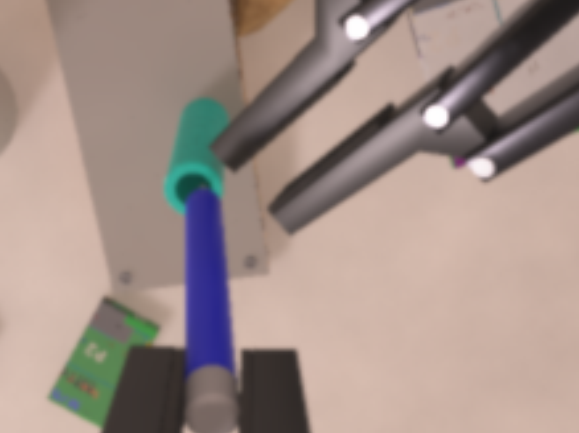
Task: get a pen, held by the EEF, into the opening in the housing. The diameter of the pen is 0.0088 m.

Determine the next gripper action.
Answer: Tilt the pen's tail end 3.7 degrees left, pivoting on its leading end. Move the pen 2.2 mm left and 2.0 mm away from the camera. Then push it straight in.
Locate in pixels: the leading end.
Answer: [203, 185]
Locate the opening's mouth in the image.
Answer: [193, 190]
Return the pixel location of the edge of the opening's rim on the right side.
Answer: [212, 193]
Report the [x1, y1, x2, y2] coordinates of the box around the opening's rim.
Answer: [174, 172, 212, 207]
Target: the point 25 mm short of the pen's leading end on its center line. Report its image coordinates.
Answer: [204, 226]
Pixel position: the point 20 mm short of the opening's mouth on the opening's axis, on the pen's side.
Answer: [188, 222]
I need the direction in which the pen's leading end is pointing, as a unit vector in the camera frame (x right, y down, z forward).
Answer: [-0.05, -0.40, 0.91]
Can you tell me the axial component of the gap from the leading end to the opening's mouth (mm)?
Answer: 1.0
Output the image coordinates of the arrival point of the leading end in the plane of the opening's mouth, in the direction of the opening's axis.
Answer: [203, 184]
